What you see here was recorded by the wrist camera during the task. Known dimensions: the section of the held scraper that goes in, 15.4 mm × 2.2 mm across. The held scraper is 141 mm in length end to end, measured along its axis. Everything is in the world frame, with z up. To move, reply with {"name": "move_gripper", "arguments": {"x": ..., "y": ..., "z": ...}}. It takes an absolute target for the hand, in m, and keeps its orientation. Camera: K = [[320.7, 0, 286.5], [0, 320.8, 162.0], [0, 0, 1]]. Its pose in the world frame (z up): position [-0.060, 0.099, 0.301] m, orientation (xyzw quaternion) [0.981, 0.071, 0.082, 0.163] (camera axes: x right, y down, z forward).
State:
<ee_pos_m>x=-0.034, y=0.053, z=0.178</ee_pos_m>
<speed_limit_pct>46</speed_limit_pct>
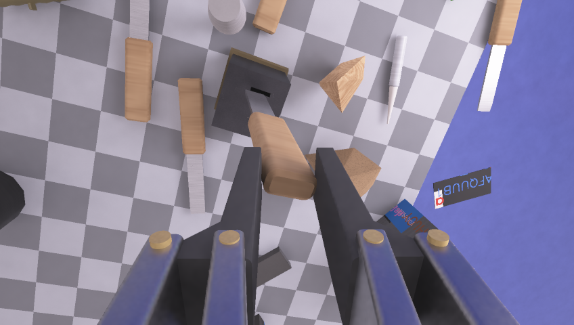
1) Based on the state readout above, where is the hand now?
x=-0.034, y=0.053, z=0.178
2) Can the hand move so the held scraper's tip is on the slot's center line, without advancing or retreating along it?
{"name": "move_gripper", "arguments": {"x": -0.029, "y": 0.052, "z": 0.178}}
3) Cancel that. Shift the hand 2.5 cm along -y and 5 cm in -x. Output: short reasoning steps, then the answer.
Now at x=-0.034, y=0.053, z=0.178
Move by x=-0.050, y=-0.025, z=0.000
x: -0.034 - 0.050 = -0.084
y: 0.053 - 0.025 = 0.028
z: 0.178 + 0.000 = 0.178
=> {"name": "move_gripper", "arguments": {"x": -0.084, "y": 0.028, "z": 0.178}}
